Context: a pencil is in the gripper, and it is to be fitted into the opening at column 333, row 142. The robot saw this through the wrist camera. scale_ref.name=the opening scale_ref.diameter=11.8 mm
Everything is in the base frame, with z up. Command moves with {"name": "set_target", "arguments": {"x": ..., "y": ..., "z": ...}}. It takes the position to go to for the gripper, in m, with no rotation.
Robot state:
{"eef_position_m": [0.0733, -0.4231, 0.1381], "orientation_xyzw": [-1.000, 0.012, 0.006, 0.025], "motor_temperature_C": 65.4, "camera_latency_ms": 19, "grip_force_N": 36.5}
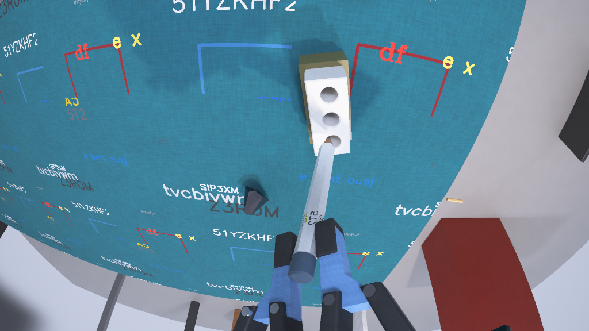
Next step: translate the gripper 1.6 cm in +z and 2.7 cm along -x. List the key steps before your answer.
Now at [0.0733, -0.4231, 0.1381]
Move by [-0.0270, 0.0000, 0.0160]
x: 0.0733 - 0.0270 = 0.0463
y: -0.4231 + 0.0000 = -0.4231
z: 0.1381 + 0.0160 = 0.1541
=> {"name": "set_target", "arguments": {"x": 0.0463, "y": -0.4231, "z": 0.1541}}
